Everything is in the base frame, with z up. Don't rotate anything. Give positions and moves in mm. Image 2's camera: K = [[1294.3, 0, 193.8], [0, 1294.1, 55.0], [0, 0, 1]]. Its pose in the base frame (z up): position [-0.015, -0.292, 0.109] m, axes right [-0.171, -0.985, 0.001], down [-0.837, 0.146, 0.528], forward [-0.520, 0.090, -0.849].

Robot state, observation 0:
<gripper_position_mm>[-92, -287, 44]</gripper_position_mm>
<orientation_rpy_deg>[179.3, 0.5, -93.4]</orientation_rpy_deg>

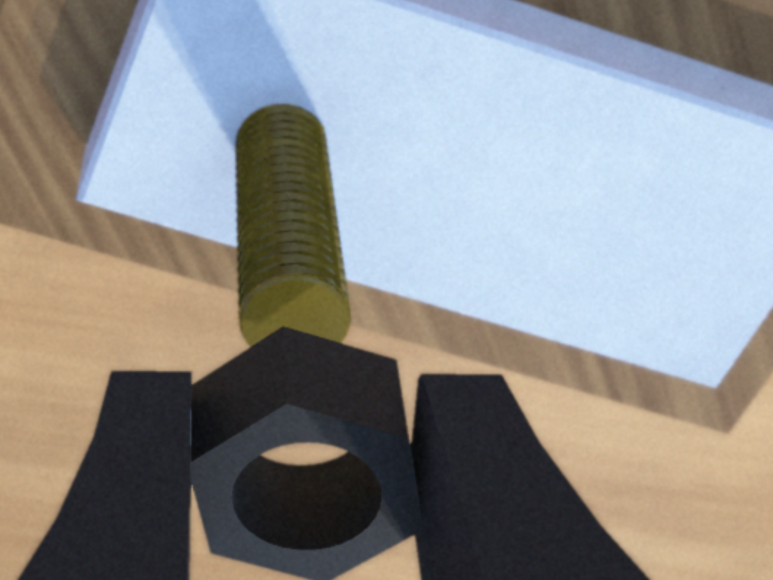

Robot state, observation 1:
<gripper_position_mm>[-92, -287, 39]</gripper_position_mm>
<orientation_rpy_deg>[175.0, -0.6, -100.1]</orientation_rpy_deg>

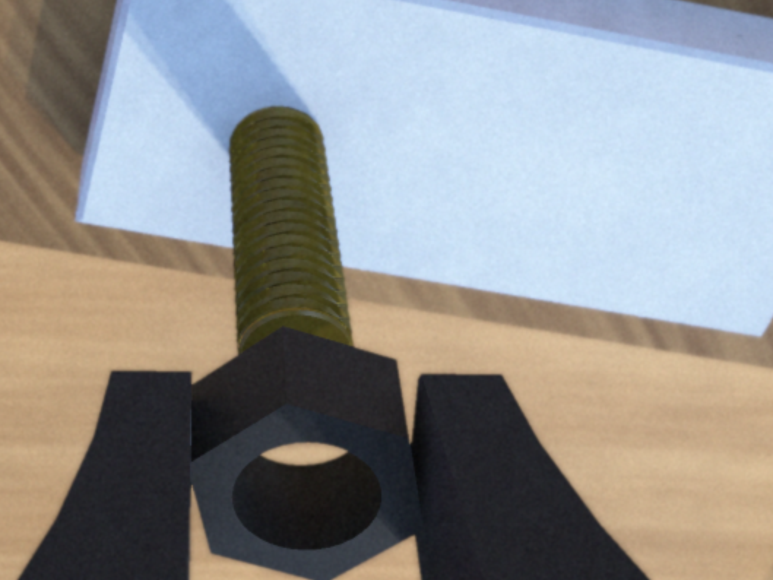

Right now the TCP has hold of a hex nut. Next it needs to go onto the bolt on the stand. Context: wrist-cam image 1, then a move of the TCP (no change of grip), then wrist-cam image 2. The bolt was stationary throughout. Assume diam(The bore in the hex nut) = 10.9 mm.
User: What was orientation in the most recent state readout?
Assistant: [175.0, -0.6, -100.1]
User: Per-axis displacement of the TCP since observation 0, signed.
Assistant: [0, 0, -5]
